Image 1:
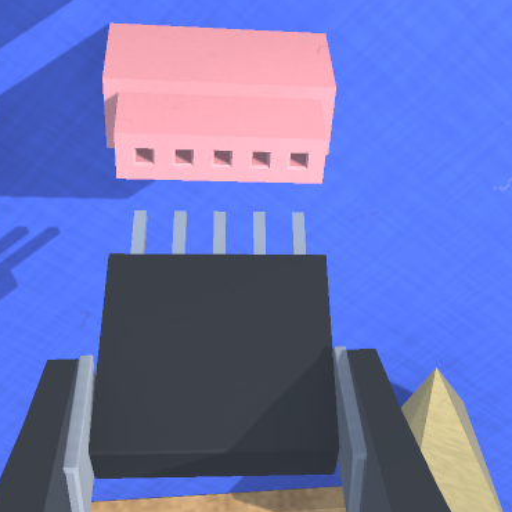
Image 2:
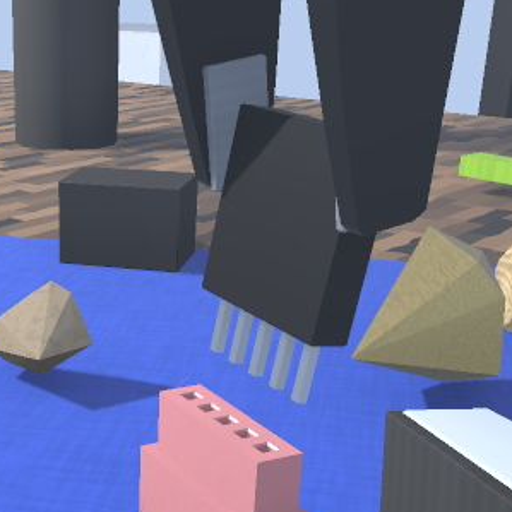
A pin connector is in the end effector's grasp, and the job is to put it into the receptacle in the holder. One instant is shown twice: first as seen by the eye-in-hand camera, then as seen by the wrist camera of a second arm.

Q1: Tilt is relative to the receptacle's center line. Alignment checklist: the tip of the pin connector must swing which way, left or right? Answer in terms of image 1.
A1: left

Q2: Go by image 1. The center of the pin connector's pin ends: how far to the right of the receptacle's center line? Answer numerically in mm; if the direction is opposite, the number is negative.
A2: -0.4

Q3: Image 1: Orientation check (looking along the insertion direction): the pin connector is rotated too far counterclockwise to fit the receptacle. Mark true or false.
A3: True

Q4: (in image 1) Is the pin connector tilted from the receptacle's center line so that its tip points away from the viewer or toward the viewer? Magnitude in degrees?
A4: toward, 10°

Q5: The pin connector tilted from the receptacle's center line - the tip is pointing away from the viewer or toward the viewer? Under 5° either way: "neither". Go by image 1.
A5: toward

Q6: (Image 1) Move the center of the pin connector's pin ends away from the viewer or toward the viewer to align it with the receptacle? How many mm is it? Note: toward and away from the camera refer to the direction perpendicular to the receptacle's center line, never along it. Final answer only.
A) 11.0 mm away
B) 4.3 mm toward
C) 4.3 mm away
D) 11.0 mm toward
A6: B

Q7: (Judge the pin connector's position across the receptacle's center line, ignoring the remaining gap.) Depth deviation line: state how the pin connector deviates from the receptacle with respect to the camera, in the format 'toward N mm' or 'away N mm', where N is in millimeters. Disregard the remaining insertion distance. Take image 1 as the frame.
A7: away 4.3 mm
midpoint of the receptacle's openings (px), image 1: [221, 159]
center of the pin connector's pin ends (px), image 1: [220, 215]
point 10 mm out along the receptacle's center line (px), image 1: [223, 205]
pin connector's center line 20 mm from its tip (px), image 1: [217, 341]
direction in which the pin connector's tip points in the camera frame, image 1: [-0.06, -0.80, 0.60]
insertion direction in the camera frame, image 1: [-0.11, -0.69, 0.72]
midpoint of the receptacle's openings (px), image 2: [226, 420]
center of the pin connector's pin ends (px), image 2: [255, 374]
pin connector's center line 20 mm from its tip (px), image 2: [287, 238]
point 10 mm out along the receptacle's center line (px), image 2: [230, 355]
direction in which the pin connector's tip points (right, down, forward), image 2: [-0.16, 0.93, 0.34]
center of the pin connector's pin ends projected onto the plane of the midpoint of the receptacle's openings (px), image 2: [252, 415]
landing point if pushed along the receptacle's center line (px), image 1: [219, 185]

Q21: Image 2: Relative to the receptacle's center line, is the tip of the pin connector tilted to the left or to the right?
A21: left

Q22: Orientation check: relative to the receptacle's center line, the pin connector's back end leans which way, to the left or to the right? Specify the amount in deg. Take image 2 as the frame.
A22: right, 9°
